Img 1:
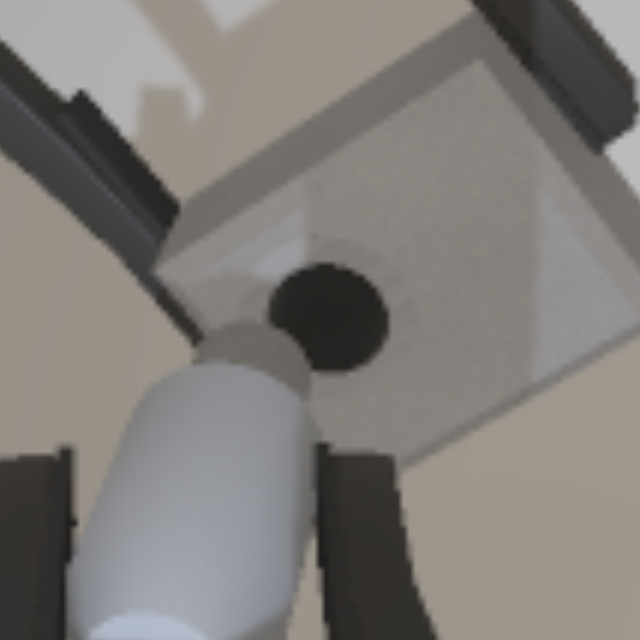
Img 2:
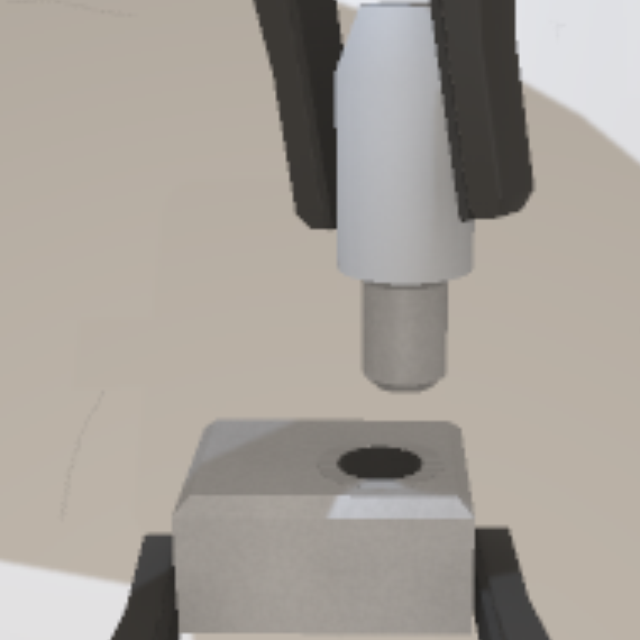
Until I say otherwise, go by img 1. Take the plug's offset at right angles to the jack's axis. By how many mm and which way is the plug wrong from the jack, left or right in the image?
4.8 mm left

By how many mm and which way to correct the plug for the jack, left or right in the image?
4.8 mm right
